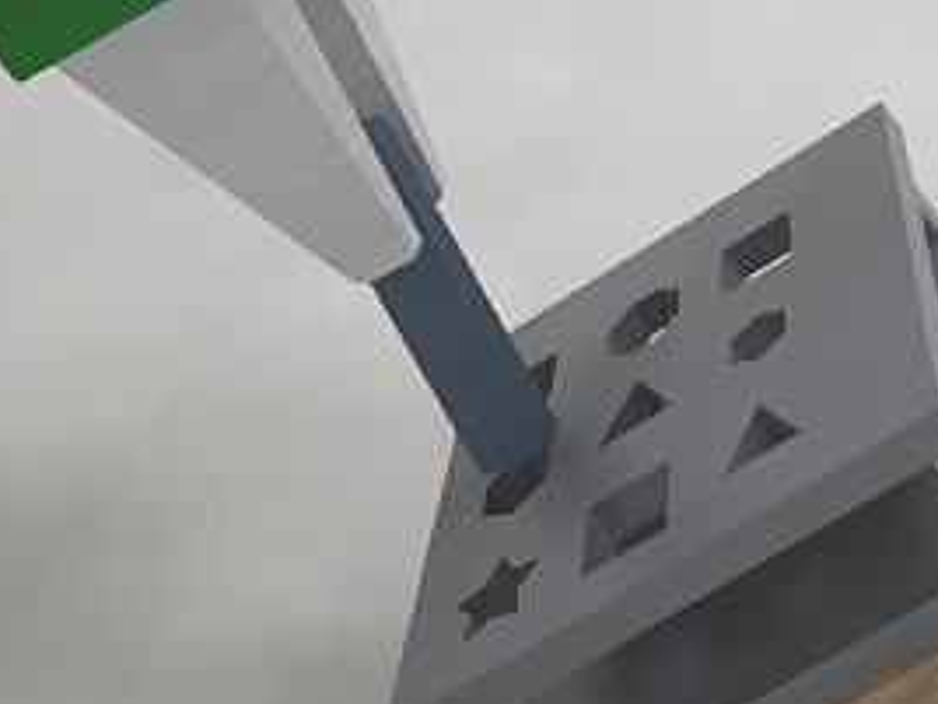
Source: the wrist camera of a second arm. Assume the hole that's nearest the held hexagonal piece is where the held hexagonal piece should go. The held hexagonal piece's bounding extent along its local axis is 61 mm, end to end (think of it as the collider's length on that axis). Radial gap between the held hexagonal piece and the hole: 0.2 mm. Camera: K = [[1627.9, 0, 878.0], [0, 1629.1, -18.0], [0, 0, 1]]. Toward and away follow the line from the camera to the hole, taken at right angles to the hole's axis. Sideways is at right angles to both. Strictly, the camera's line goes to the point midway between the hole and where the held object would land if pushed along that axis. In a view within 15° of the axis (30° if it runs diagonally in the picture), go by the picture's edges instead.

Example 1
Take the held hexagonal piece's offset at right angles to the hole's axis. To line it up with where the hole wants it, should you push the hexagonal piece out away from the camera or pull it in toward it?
Pull in

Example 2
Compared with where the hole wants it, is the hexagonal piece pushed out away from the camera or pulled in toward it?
Pushed out

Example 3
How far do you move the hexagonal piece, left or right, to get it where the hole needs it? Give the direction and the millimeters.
3.9 mm left

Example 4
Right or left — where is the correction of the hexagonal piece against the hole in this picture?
Left

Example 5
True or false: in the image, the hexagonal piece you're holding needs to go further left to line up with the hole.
True

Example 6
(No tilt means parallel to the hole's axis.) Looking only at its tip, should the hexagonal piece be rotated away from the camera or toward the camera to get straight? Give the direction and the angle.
Away from the camera, 4°

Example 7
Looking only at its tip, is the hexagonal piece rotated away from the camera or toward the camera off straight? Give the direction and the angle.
Toward the camera, 4°

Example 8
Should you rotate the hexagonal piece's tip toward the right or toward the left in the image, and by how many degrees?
Toward the right, 12°
